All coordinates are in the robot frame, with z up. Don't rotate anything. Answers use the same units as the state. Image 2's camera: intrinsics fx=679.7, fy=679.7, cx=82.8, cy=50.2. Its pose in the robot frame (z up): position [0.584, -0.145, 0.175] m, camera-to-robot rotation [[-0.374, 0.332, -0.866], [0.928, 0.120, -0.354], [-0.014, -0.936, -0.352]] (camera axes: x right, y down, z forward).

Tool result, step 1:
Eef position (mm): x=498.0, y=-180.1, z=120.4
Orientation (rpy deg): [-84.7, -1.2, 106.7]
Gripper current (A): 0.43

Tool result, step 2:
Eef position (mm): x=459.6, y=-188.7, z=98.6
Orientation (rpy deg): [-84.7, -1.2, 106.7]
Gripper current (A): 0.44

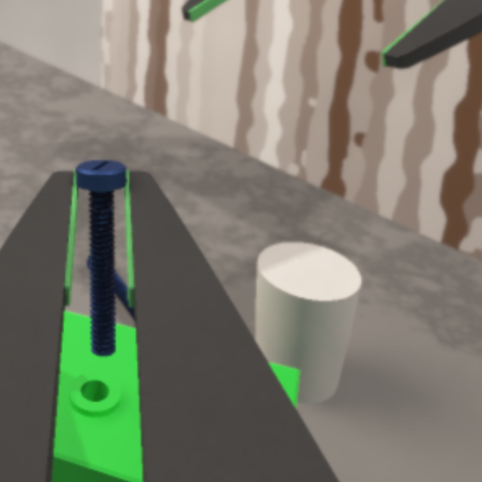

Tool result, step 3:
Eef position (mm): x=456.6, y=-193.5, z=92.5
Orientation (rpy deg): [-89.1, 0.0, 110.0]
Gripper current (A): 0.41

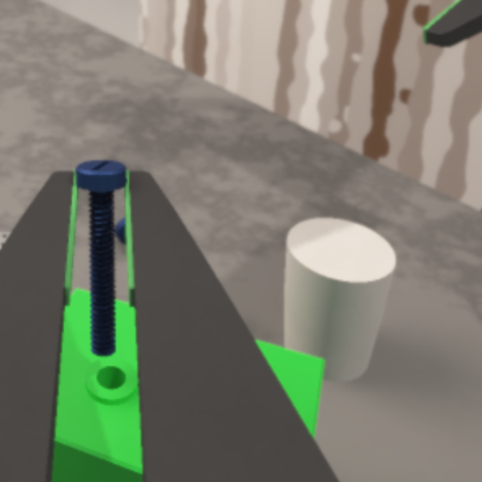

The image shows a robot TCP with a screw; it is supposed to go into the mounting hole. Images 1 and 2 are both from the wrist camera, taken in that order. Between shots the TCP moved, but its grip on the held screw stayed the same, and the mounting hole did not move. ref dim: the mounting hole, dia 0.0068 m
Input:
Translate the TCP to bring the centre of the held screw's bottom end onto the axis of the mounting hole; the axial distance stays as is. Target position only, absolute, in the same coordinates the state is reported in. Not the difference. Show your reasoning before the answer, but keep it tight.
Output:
Now at x=456.6, y=-193.5, z=92.5
Move by x=0.9, y=2.2, z=0.0
x: 456.6 + 0.9 = 457.5
y: -193.5 + 2.2 = -191.3
z: 92.5 + 0.0 = 92.5
Answer: x=457.5, y=-191.3, z=92.5
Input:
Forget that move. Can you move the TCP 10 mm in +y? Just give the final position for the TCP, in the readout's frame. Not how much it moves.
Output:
x=456.6, y=-183.5, z=92.5
